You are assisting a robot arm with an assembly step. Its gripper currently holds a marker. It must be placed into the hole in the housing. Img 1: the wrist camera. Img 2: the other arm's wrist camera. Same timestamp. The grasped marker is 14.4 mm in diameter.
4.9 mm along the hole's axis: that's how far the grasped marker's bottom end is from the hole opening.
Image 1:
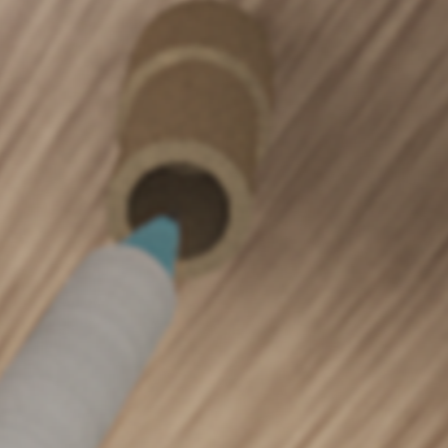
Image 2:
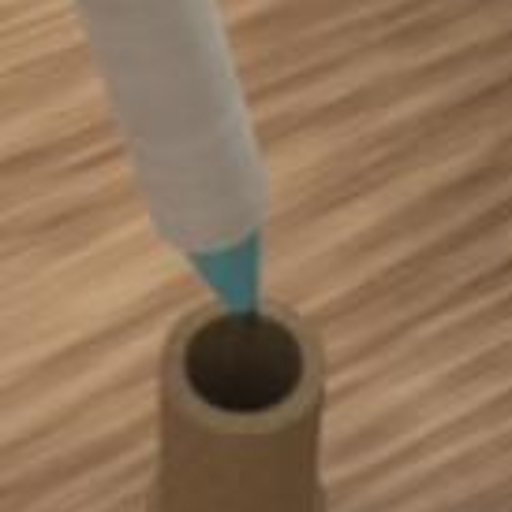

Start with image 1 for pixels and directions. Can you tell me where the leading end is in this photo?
(176, 213)

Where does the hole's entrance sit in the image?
(178, 212)

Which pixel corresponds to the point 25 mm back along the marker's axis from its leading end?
(122, 297)

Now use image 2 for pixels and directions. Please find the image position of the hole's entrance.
(243, 362)

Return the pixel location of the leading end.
(251, 328)

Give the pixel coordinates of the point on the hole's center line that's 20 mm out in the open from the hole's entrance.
(247, 266)

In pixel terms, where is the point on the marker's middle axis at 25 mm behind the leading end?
(209, 201)

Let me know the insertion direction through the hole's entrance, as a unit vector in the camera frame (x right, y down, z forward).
[-0.04, 0.73, 0.68]

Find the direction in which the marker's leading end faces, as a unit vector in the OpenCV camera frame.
[0.18, 0.74, 0.64]

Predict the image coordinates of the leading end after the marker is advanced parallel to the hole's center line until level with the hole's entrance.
(249, 351)

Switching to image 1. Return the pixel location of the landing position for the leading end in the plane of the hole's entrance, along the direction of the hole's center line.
(178, 199)

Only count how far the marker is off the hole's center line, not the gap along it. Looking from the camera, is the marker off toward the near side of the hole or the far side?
Near side

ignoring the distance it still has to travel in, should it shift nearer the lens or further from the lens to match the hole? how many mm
further from the lens, 1.8 mm

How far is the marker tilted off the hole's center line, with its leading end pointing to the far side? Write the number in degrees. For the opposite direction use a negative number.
-6

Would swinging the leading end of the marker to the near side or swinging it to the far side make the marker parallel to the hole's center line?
Far side

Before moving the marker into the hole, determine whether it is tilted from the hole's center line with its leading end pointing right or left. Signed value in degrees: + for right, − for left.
+12

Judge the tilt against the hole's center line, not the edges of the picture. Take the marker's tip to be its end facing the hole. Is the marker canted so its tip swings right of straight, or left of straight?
Right

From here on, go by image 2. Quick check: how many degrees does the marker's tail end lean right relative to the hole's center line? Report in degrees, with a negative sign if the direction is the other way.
-13
